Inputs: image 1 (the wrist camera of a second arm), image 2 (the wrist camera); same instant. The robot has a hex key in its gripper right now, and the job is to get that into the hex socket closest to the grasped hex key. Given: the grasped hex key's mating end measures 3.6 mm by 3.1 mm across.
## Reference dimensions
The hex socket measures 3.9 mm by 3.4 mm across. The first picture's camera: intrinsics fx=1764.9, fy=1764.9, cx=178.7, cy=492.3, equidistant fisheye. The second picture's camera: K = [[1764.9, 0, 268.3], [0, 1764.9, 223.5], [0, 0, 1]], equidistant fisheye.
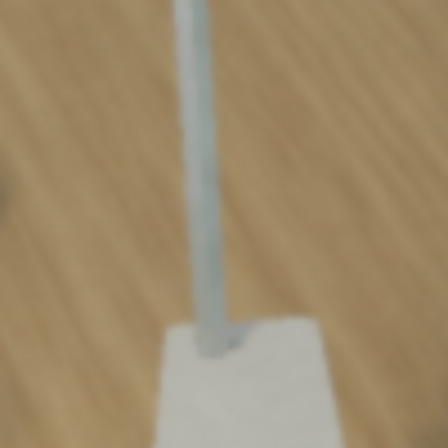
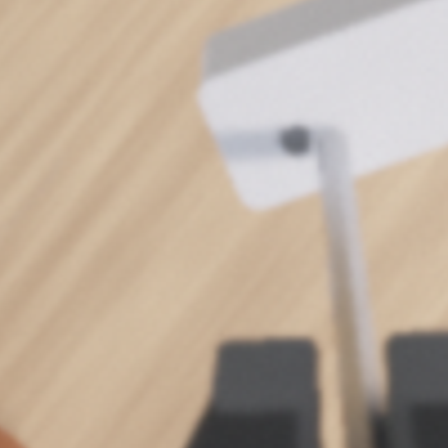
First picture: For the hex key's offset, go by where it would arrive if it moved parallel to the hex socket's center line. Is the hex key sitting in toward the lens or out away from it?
in
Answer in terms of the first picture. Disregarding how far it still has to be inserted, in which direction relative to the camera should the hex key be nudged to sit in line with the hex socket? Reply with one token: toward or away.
away
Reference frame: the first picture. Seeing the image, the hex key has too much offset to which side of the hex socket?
The left
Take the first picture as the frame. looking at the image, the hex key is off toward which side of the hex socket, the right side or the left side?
the left side
